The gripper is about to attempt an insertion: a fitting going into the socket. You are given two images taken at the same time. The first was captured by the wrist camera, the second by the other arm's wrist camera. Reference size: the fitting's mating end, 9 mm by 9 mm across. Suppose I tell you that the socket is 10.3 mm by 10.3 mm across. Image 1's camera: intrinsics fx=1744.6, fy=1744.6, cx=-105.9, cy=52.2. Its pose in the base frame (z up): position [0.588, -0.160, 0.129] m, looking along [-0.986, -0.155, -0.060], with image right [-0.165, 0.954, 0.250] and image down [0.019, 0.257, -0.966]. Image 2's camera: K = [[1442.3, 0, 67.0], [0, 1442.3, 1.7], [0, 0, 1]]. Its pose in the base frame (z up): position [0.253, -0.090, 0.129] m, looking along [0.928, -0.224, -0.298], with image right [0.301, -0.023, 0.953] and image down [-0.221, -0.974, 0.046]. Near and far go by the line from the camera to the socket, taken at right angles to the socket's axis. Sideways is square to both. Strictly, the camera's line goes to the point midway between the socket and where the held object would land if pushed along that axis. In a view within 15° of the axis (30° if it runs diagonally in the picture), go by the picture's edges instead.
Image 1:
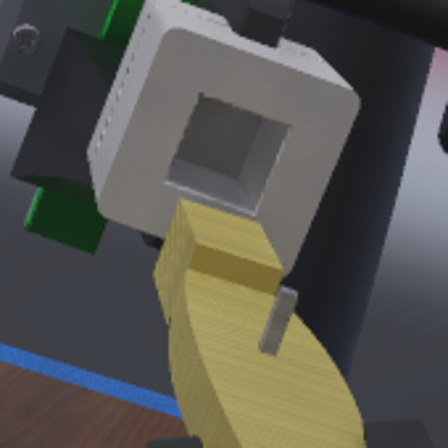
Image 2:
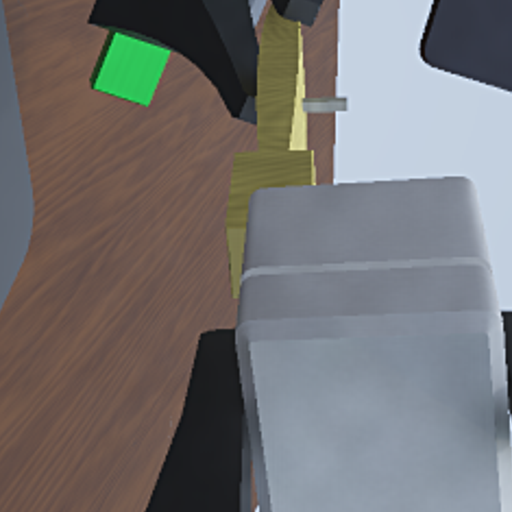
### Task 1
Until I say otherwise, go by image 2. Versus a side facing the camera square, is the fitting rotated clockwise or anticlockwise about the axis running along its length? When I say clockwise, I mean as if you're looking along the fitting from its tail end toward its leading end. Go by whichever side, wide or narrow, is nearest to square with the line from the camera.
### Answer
clockwise
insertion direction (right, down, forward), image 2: [-0.17, 0.36, -0.92]
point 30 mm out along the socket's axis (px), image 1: [268, 231]
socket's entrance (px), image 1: [227, 154]
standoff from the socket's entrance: 2.3 mm
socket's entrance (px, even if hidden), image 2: [369, 279]
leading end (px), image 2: [270, 263]
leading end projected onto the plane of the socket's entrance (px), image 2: [270, 274]
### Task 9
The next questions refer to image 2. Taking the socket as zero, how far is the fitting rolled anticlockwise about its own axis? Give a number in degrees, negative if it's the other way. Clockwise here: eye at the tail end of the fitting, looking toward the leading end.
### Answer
2
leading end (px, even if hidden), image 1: [205, 247]
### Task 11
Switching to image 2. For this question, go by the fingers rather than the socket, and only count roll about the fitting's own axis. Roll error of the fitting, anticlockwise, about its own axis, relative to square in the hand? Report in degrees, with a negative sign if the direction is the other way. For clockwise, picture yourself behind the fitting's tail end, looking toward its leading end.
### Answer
-26
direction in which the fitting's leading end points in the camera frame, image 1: [0.06, -0.18, 0.98]
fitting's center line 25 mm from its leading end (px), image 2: [278, 156]
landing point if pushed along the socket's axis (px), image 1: [203, 241]
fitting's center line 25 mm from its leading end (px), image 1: [235, 323]
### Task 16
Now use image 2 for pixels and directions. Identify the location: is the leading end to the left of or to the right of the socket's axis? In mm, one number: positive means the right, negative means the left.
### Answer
-10.2
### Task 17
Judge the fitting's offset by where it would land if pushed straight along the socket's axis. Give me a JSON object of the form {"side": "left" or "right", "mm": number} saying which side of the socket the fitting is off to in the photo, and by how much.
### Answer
{"side": "left", "mm": 10.2}
